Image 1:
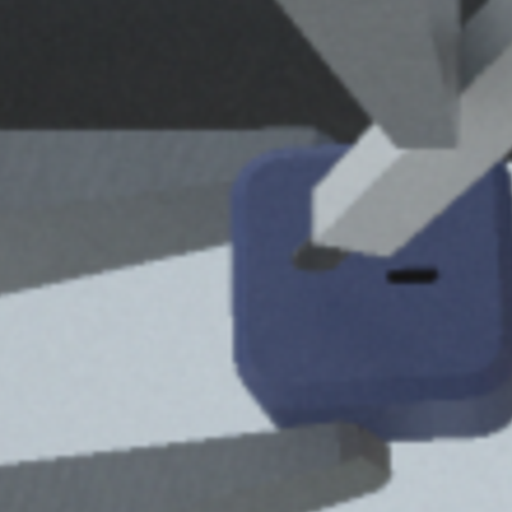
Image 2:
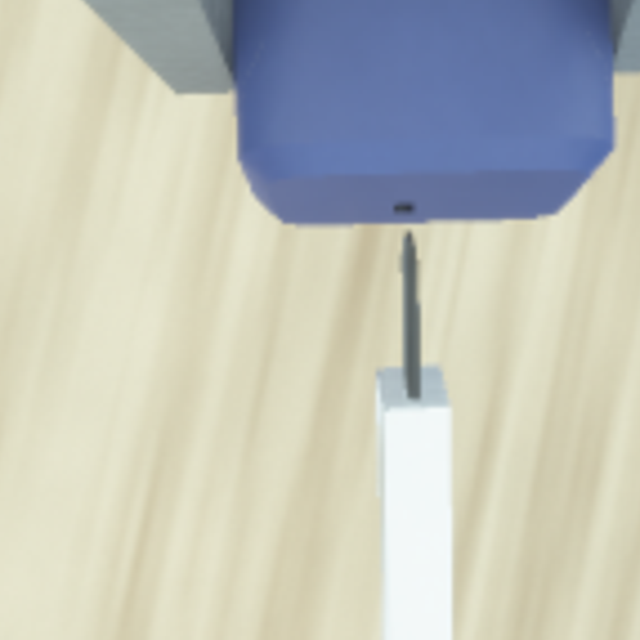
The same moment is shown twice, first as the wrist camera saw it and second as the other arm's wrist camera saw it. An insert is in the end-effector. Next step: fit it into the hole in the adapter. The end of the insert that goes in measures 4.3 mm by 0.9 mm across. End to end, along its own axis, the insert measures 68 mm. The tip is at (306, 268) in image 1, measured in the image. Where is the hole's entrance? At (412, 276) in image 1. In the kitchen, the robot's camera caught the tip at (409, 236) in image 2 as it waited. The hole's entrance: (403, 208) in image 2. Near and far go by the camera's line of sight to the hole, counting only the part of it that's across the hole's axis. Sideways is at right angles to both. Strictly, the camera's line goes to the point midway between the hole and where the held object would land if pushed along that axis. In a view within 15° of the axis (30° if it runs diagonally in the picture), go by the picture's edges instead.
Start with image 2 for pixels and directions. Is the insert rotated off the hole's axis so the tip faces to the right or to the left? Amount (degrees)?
1 degree right
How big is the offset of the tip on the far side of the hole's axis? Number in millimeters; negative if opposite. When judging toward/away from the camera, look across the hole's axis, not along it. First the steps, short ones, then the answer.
Image 2: tip at (409, 236), hole at (403, 208)
Image 1: tip at (306, 268), hole at (412, 276)
Let g be the gap along the axis, d the offset away from image 2's camera, and s the offset to the right in image 2
s ≈ 0.4 mm
In image 2 it looks 1.9 mm out along the axis: 0.99 g + 0.15 d = 1.9
In image 1 it looks -9.0 mm across the axis (right is positive): 0.98 d + 0.22 s = -9.0
Solving: g = 3.3 mm, d = -9.3 mm
Final answer: -9.3
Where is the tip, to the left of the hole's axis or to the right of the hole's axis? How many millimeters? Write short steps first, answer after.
Tip at (409, 236), hole at (403, 208)
Gap along the axis ≈ 3.3 mm
Pushed straight in, it lands at (408, 188)
Its miss has a component of 4.9 px to the right
Scale that way ≈ 13.87 px/mm
Offset = 4.9 / 13.87 = 0.4 mm
Final answer: 0.4 mm right
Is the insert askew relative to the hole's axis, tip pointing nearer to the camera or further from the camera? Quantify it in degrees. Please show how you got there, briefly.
If it were straight, the insert would be seen about 82° from end-on
It's seen about 111° from end-on
Its back end leans 111 - 82 = 29° further from the camera, so its tip points nearer to the camera
Final answer: 29 degrees nearer
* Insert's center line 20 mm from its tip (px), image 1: (390, 186)
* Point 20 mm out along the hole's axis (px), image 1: (386, 191)
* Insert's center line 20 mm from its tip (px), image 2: (413, 485)
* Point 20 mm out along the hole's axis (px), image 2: (412, 474)
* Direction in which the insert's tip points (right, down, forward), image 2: [-0.02, -0.86, -0.50]
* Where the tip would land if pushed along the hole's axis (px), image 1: (312, 280)
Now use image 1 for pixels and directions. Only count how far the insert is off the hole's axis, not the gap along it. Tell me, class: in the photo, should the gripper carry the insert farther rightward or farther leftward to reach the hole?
It should carry it farther rightward.
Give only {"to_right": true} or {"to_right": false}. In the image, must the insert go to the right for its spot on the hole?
{"to_right": true}
